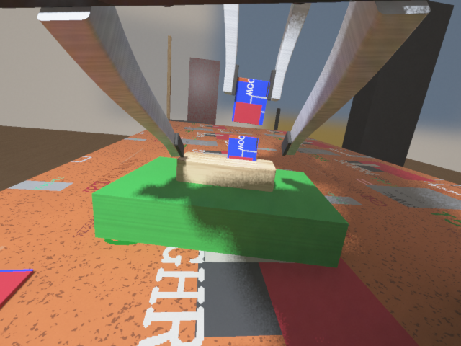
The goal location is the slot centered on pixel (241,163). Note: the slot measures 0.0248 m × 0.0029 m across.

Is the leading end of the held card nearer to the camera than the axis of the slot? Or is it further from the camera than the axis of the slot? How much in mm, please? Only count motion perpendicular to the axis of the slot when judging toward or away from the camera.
Can't tell exactly from this view: somewhere between 4 mm further and 19 mm further. A closer look or another angle would help.
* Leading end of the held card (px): [246, 123]
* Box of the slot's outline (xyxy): [224, 161, 257, 165]
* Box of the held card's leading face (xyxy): [231, 120, 262, 125]
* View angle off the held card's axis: 81 deg
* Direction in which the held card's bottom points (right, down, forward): [-0.13, 0.92, 0.37]
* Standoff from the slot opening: 30 mm
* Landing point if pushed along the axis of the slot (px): [242, 160]
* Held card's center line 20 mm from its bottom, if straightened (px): [249, 96]
